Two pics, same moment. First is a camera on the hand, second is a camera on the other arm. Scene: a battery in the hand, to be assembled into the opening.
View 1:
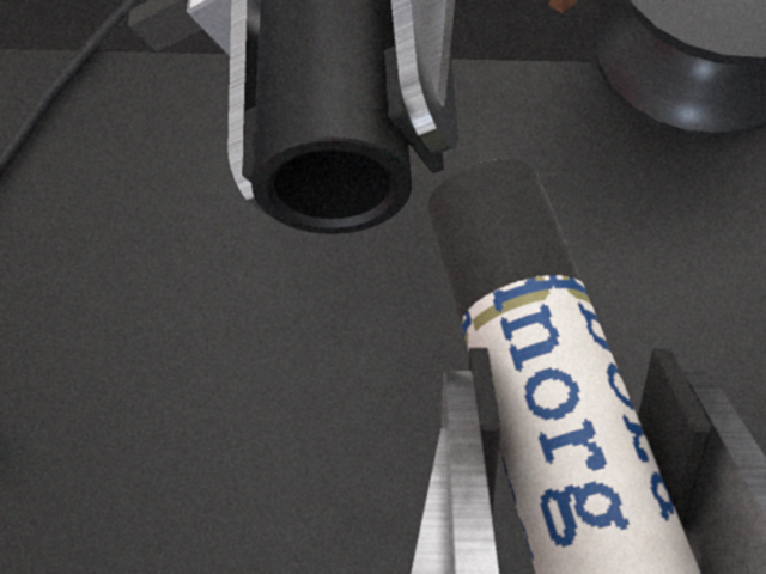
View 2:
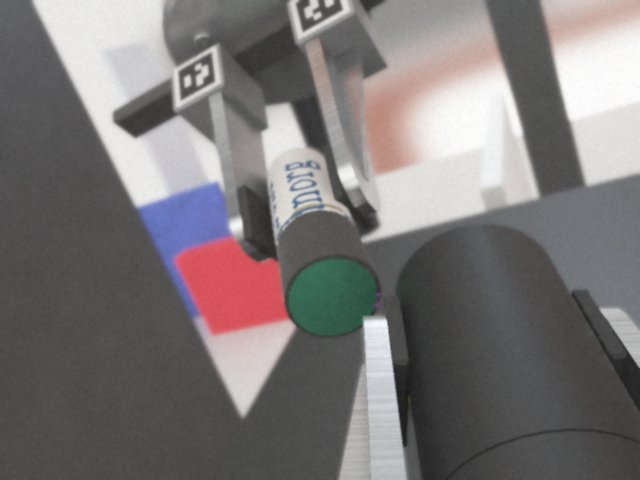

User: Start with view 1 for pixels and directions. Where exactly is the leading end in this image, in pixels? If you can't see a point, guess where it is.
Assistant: (482, 195)
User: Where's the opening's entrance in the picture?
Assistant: (332, 191)
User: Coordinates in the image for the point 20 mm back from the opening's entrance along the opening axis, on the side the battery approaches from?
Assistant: (334, 296)
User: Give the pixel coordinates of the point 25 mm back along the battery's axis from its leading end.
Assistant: (532, 336)
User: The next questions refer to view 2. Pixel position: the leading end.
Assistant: (333, 298)
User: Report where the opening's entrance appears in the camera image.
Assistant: (474, 291)
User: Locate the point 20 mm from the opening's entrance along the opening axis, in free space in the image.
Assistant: (454, 232)
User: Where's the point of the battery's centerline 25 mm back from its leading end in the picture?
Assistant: (316, 239)
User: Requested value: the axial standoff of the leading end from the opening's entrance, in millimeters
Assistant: 6.6
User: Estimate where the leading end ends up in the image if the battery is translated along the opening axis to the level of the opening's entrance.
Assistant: (333, 320)
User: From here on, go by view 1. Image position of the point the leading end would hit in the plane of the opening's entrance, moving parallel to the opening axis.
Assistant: (478, 162)
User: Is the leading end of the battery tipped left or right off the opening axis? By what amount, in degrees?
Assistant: 10 deg left
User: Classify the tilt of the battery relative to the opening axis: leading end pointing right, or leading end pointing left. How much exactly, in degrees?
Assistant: 10 deg left
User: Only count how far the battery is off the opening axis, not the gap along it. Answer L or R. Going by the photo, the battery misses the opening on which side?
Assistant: R
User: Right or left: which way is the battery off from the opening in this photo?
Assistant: It's off to the right.
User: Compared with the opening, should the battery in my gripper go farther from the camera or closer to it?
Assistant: It should go farther from the camera.
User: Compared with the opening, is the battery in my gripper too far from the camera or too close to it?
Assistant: It's too close to the camera.
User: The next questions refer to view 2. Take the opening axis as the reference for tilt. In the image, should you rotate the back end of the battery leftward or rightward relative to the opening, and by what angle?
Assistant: Rightward, 9°
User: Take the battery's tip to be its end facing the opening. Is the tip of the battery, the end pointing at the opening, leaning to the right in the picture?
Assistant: Yes
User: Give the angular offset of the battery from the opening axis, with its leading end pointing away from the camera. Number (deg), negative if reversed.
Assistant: -3
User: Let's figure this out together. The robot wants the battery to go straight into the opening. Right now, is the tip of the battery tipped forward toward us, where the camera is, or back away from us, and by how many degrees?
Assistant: Forward toward us, 3 degrees.
